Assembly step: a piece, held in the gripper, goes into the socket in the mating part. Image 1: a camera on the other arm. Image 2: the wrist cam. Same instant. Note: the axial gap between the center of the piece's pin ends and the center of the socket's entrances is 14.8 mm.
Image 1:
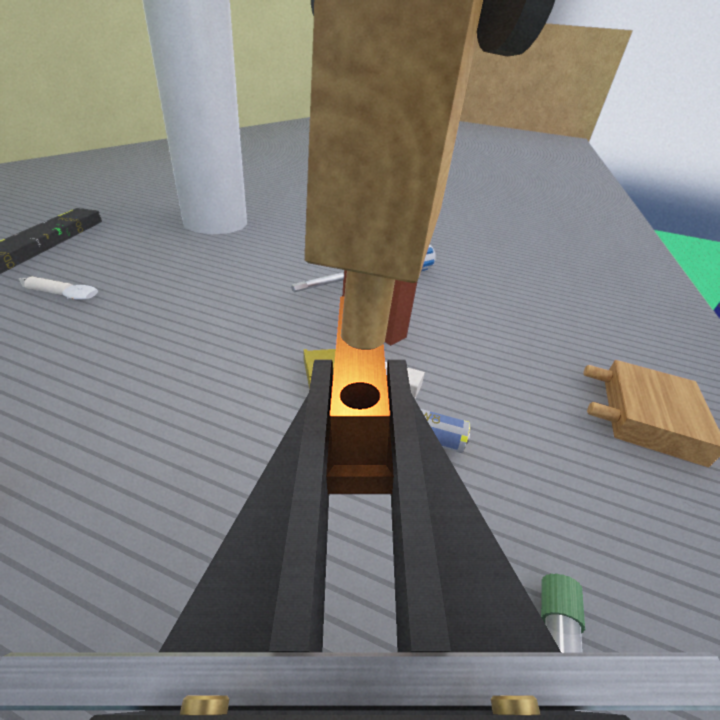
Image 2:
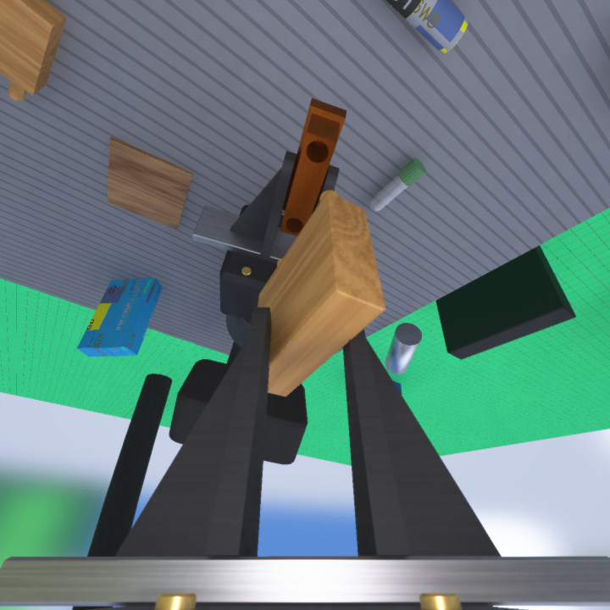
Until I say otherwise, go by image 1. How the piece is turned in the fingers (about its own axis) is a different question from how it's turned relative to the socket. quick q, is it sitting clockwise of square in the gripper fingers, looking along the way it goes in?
yes
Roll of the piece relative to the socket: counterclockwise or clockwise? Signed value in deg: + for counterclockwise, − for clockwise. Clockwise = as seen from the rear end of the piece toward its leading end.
-13.5
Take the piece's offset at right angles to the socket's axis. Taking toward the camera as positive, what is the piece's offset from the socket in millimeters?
7 mm
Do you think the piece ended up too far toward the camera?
Yes
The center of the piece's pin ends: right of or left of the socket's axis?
Right
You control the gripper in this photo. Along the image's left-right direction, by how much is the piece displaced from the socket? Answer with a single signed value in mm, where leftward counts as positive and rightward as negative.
-4 mm
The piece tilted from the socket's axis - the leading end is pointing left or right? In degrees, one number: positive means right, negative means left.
-6.3
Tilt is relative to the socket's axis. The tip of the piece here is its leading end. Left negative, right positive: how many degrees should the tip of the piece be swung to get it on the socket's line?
6.3°
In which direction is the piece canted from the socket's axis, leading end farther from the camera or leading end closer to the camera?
Closer
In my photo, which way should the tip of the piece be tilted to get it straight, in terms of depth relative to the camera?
Away from the camera
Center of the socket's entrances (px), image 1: (360, 343)
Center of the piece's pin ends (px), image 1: (382, 300)
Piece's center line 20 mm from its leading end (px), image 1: (399, 187)
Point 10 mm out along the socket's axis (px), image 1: (360, 305)
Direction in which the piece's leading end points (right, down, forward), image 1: [-0.11, 0.85, 0.52]
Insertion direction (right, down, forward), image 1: [0.00, 0.79, 0.61]
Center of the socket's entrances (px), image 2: (304, 192)
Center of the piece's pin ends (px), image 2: (305, 233)
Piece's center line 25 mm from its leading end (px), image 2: (305, 279)
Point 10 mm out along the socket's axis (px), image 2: (301, 208)
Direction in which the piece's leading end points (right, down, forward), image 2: [0.00, -0.76, 0.65]
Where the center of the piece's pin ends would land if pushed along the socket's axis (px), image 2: (310, 209)
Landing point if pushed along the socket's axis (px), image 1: (380, 361)
